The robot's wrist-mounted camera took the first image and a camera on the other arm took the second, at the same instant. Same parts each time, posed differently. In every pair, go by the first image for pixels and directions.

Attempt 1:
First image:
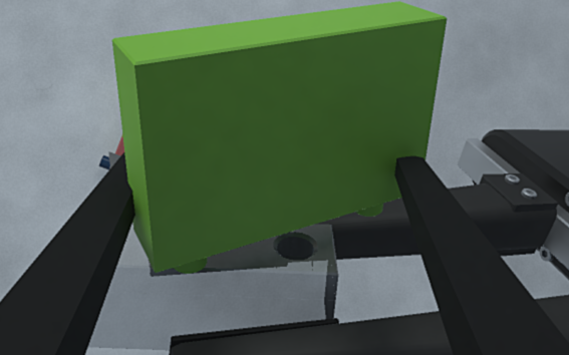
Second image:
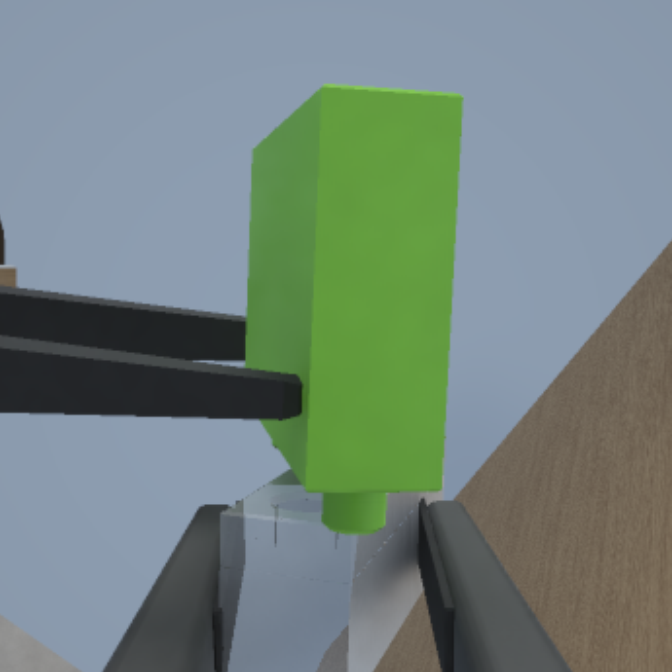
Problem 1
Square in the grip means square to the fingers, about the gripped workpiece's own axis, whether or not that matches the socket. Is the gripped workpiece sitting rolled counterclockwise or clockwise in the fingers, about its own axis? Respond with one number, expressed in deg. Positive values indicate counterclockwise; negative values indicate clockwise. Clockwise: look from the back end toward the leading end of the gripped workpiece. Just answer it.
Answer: +28

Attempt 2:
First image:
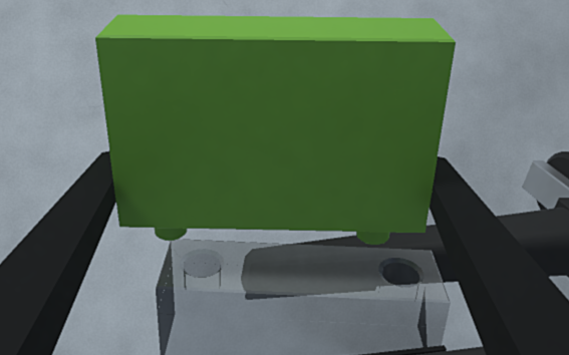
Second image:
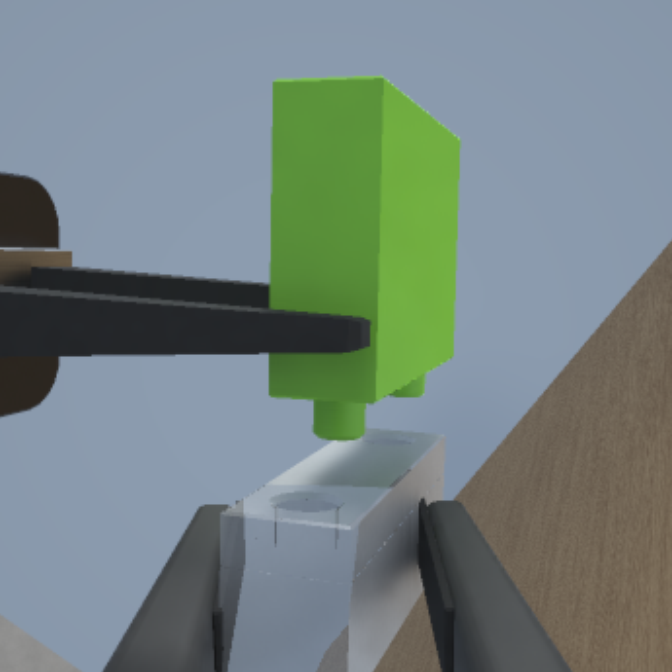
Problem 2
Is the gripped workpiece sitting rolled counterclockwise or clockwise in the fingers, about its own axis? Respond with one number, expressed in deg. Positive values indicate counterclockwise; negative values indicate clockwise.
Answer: 0
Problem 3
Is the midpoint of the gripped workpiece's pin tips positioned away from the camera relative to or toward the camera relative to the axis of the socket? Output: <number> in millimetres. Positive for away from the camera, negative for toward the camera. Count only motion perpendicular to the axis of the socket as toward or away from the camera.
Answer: +2

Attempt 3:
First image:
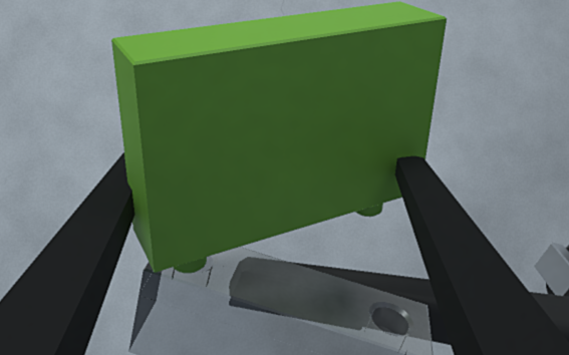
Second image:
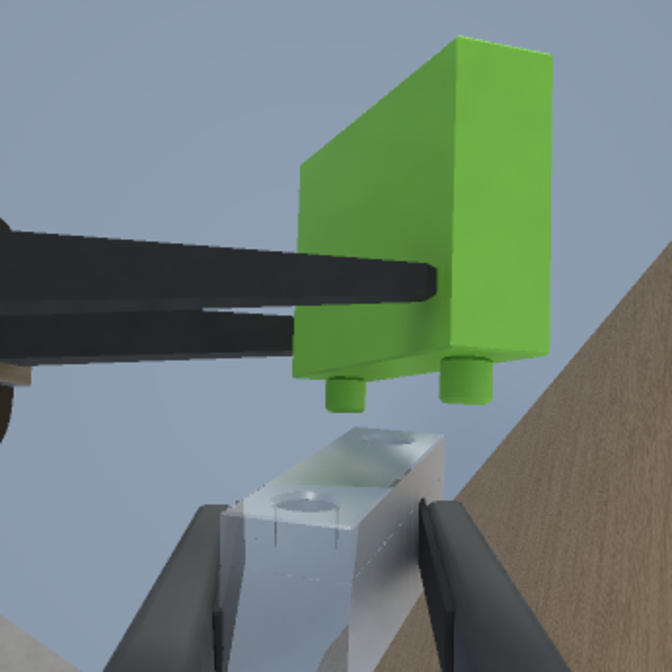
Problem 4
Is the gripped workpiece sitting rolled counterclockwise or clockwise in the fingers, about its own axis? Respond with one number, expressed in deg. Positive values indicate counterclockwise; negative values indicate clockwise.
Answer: +28
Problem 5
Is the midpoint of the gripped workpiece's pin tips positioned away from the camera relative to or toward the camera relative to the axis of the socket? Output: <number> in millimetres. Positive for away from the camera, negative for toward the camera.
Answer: +5

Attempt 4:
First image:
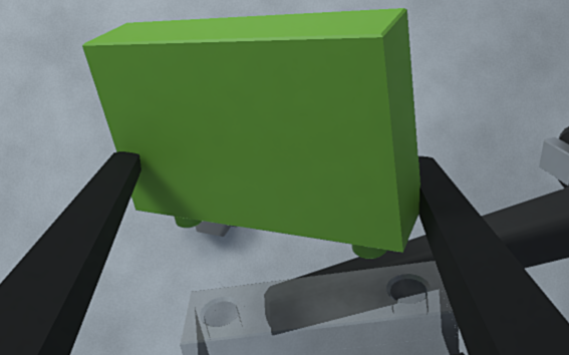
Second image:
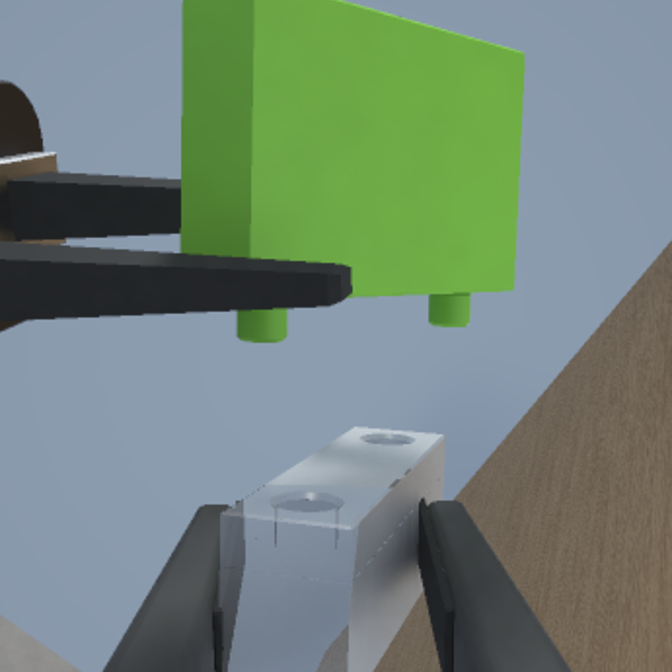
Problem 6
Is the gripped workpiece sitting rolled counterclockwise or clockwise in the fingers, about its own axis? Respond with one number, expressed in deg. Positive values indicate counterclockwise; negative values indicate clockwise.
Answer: -26

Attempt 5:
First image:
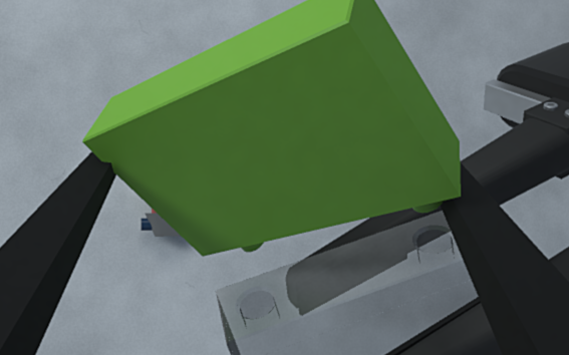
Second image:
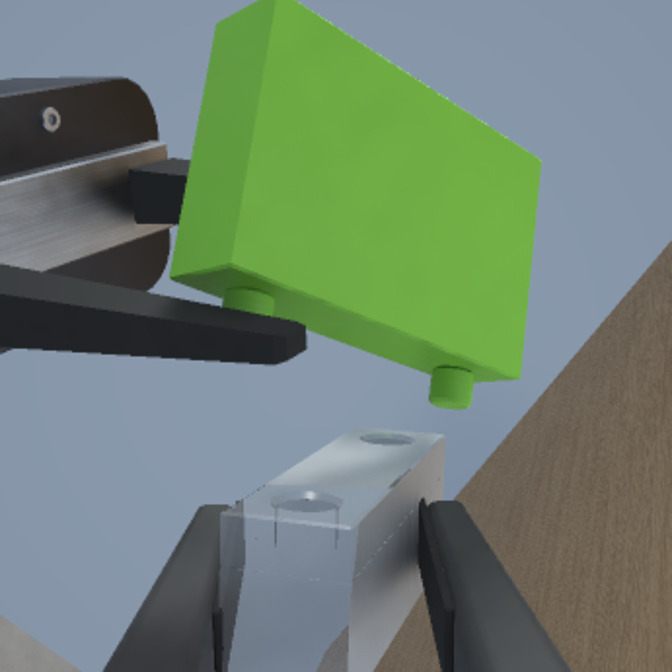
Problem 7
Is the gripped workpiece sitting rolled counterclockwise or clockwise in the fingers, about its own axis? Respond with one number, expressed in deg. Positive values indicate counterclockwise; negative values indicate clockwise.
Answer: -15
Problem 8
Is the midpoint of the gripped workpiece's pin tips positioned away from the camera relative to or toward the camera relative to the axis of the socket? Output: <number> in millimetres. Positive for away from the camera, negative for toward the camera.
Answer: 0

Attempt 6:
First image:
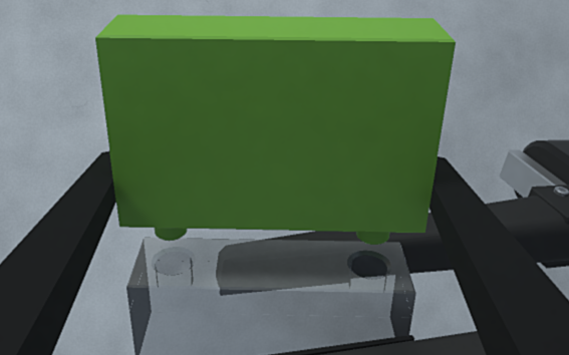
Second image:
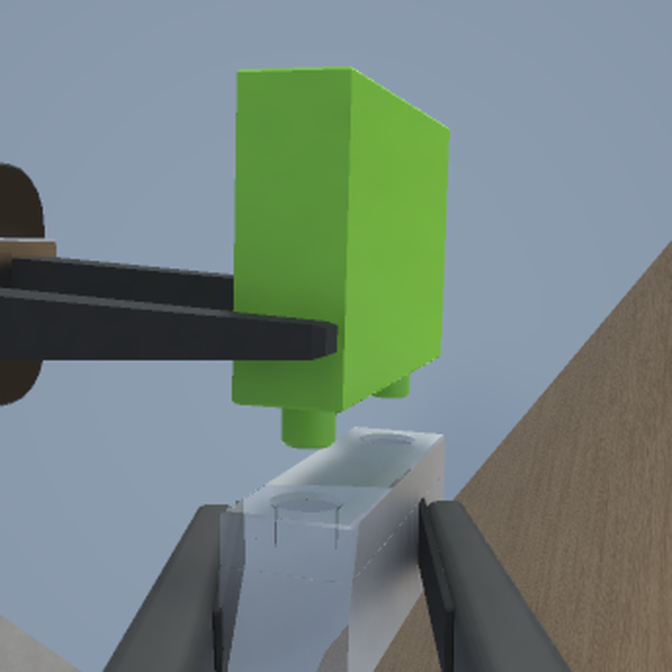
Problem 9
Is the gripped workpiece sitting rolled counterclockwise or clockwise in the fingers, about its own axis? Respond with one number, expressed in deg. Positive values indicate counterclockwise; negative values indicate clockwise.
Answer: 0
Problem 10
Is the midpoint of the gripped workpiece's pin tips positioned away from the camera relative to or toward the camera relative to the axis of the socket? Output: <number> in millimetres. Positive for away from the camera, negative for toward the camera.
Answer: 0
